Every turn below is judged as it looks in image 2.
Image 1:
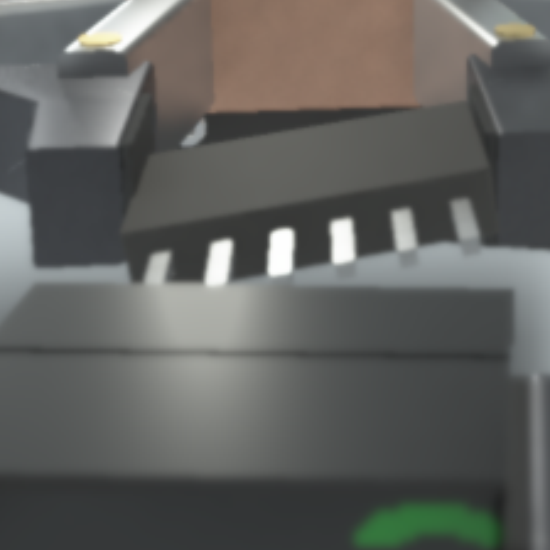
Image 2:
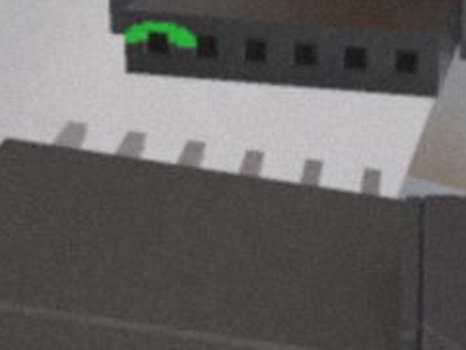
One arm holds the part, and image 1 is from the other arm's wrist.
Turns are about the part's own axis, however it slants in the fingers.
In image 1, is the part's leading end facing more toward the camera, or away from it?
toward
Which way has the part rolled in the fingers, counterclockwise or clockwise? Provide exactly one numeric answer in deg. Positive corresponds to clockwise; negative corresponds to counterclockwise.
+8.4
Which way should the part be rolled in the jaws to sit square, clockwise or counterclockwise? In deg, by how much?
counterclockwise, 8.4°
